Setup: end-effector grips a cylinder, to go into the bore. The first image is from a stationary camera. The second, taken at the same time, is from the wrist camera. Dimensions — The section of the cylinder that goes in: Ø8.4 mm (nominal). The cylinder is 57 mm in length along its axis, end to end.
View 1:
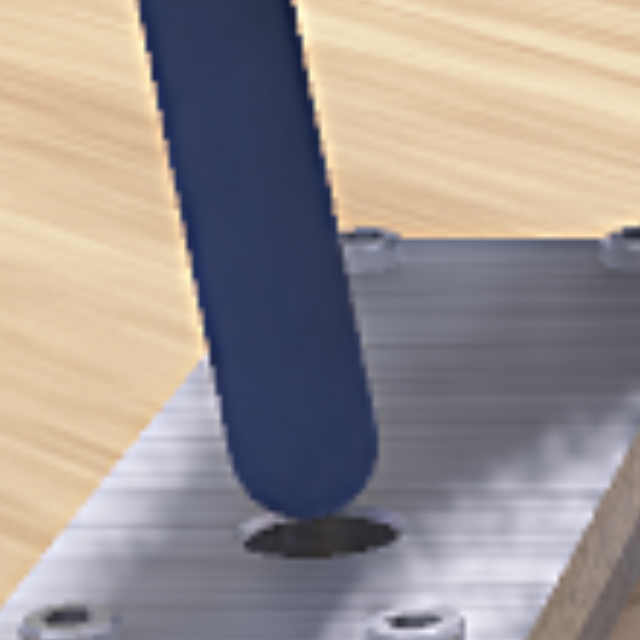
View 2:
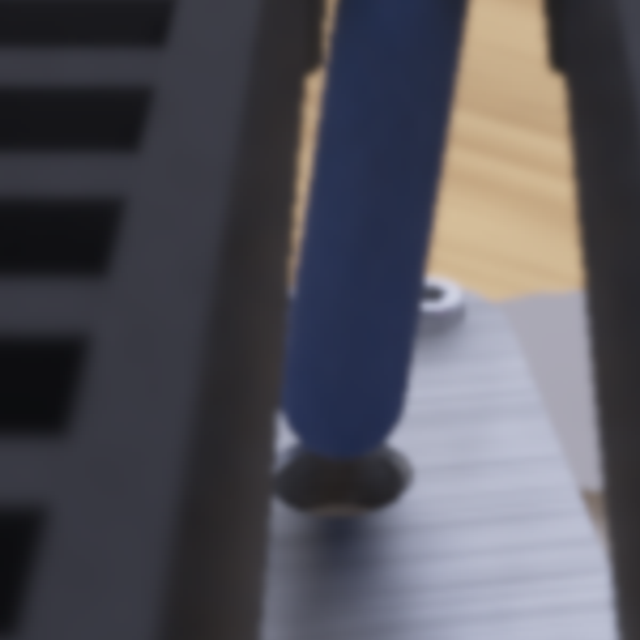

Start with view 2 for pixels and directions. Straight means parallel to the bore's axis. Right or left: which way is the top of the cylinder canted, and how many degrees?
Right, 8 degrees
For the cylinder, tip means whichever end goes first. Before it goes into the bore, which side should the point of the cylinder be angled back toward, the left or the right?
It should be angled back toward the right.
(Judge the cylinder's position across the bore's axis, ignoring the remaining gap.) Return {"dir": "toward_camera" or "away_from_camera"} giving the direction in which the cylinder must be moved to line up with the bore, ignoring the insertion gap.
{"dir": "toward_camera"}
